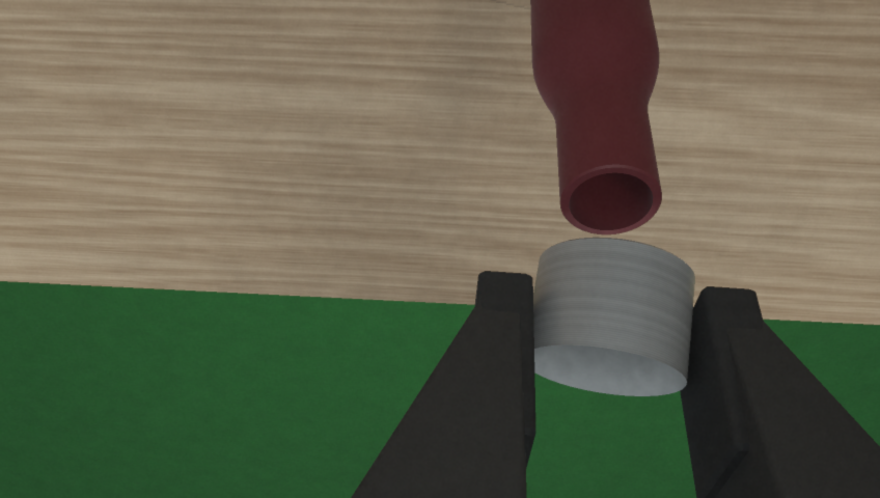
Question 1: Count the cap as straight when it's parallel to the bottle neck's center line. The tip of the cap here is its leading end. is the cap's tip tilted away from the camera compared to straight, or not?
no
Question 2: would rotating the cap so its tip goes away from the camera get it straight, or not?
yes
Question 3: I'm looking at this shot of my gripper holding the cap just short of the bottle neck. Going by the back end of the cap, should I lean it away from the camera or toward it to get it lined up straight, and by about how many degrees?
Toward the camera, 15°
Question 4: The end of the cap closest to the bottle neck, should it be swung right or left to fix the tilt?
It should be swung left.
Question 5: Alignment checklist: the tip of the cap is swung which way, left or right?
right
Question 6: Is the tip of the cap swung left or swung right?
It's swung right.
